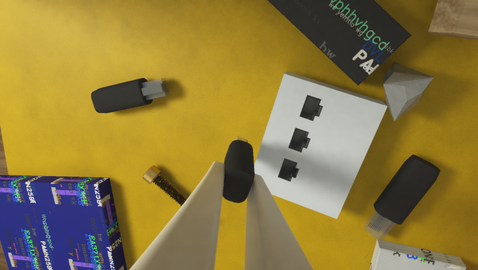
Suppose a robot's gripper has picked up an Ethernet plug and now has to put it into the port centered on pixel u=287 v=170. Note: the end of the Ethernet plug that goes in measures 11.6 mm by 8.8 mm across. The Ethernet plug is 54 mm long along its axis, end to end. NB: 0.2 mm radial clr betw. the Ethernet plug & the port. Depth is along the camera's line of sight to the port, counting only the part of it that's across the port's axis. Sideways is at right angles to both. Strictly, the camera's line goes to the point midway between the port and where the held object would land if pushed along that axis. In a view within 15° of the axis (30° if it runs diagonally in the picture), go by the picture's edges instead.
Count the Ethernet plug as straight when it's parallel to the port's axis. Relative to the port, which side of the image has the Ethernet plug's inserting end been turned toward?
Left

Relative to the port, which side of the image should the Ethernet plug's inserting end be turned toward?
Right

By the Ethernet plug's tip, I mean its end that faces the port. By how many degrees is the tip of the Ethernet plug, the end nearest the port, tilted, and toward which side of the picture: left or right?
13° to the left

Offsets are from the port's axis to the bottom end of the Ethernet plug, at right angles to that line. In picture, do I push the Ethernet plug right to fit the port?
Yes

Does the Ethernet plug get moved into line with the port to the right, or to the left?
right
